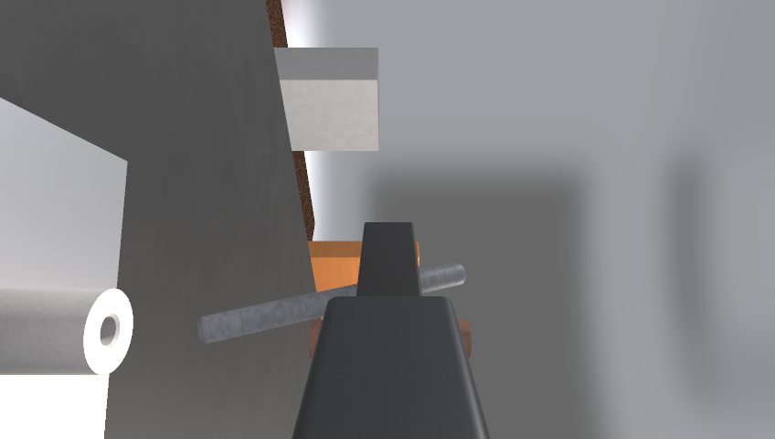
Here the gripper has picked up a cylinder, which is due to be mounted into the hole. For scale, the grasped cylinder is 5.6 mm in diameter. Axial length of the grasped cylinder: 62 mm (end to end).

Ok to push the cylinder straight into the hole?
No. Swing the cylinder's back end 13° toward the bottom of the picture and 17° nearer to the camera, pivoting on its tip. Then guide it straight in.
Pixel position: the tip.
[198, 331]
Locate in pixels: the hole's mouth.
[110, 330]
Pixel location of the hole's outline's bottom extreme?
[108, 345]
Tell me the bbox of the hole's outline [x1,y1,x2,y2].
[101, 316, 118, 345]
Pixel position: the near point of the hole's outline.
[102, 330]
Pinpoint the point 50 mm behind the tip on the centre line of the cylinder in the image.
[419, 282]
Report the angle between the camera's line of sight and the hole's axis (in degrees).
60°
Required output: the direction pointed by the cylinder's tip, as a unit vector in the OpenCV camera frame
[-0.93, 0.16, -0.34]
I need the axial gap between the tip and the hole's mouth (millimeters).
18.2 mm
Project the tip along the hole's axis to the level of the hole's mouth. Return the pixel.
[110, 331]
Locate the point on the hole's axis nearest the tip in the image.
[199, 330]
